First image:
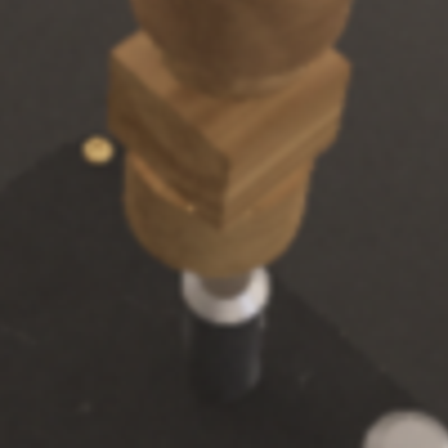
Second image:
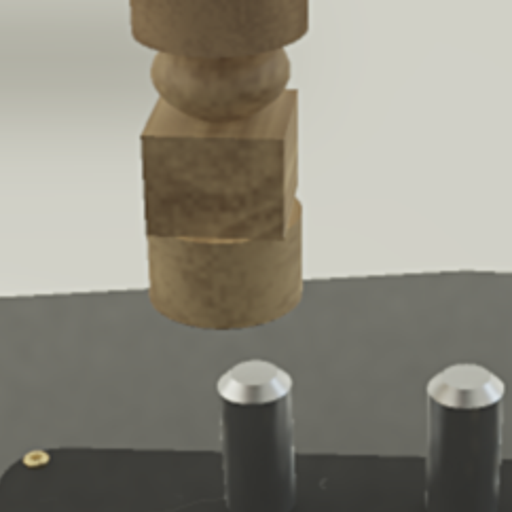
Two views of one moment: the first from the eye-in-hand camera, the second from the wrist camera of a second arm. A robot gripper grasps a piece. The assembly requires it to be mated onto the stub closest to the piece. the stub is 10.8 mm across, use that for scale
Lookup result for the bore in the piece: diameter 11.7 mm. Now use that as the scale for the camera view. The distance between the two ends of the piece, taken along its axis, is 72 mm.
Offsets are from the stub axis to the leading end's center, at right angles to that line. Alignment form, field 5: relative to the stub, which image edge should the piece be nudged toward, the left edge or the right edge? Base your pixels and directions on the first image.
Right edge
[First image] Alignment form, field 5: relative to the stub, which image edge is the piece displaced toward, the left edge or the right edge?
Left edge
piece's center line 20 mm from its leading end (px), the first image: [226, 97]
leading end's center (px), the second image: [225, 294]
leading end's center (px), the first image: [213, 198]
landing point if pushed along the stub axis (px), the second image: [230, 369]
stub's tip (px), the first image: [225, 275]
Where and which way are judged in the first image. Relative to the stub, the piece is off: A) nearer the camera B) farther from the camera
B
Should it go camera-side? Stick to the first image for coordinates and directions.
Yes.
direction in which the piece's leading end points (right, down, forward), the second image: [0.03, 0.82, 0.57]
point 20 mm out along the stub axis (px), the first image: [231, 183]
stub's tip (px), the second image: [253, 372]
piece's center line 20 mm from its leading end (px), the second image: [222, 161]
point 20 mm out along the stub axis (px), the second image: [247, 249]
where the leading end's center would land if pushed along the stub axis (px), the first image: [210, 253]
